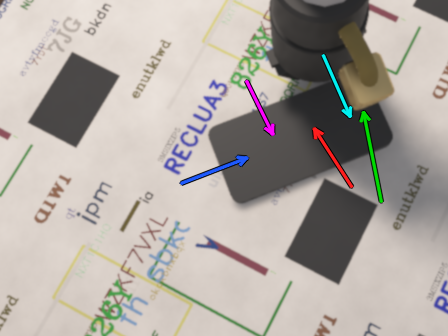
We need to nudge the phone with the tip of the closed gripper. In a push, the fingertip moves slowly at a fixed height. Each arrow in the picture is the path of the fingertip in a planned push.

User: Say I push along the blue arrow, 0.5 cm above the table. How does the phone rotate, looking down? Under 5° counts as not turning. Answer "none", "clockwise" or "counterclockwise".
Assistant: none
